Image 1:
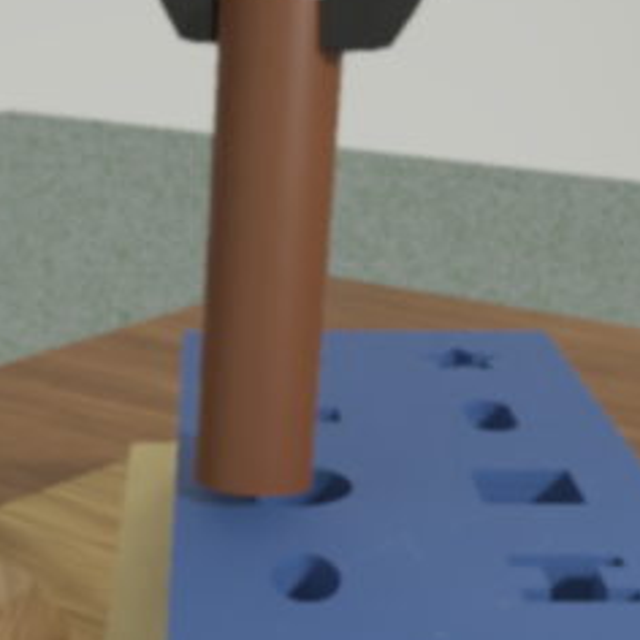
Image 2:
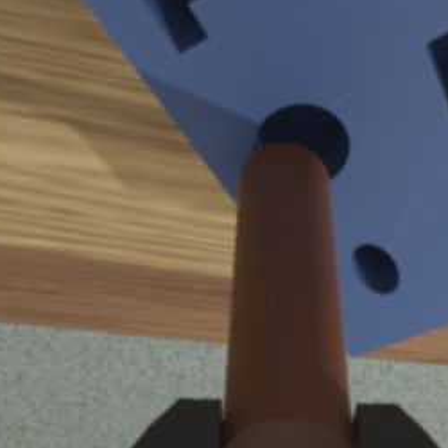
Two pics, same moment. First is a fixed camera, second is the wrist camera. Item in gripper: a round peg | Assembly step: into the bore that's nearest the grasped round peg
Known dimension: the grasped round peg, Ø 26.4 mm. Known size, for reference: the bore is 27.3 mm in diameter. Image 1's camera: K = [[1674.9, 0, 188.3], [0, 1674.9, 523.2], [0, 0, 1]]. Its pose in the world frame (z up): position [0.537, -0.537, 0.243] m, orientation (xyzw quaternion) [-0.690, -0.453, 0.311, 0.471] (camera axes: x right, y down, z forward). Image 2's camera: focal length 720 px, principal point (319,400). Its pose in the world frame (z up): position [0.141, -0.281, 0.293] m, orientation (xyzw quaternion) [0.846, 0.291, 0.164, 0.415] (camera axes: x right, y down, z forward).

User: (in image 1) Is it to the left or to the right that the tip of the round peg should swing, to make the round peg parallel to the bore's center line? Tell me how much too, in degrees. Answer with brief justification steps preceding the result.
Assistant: Tip at (252,480)
50 mm back along its center line: (267,255)
If it were straight, that would be at (255,258)
The difference has a component of 11.4 px to the right
At about 4.69 px/mm, that's 11.4 / 4.69 = 2.4 mm
Its rear end leans asin(2.4 / 50) = 3° that way, so its tip points to the left
Answer: 3° right

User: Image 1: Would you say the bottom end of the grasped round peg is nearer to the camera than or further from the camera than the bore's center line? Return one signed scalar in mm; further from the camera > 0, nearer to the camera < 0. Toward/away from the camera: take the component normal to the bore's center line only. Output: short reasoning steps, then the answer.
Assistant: Image 1: tip at (252,480), bore at (292,485)
Image 2: tip at (284,185), bore at (302,148)
Let g be the gap along the axis, d the offset away from image 1's camera, and s the offset to the right in image 1
s ≈ -9.0 mm
In image 1 it looks 0.8 mm out along the axis: 0.94 g + 0.34 d = 0.8
In image 2 it looks 10.0 mm out along the axis: 0.55 g - 0.76 d - 0.34 s = 10.0
Solving: g = 3.3 mm, d = -6.7 mm
Answer: -6.7

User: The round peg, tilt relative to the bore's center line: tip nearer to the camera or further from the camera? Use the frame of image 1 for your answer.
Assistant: Nearer

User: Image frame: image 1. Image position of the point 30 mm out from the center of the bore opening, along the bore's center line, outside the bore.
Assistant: (295,357)

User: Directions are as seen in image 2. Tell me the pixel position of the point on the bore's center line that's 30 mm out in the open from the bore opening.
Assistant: (304,216)

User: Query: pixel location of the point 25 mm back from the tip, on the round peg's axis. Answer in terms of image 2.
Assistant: (285,234)

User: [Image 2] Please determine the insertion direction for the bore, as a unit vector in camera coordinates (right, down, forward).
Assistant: [-0.04, -0.80, 0.60]

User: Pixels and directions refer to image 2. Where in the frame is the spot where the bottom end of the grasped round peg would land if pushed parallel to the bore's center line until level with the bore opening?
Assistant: (284,178)

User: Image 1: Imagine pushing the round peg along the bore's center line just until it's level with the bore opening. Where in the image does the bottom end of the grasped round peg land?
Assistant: (252,495)

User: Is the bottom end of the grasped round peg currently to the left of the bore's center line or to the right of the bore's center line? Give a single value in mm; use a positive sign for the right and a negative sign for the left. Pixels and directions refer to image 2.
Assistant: -5.3

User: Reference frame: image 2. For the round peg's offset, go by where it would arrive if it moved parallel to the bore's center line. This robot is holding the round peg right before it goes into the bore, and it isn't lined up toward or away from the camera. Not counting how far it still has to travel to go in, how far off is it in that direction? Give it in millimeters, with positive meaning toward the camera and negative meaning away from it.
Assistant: -9.9 mm
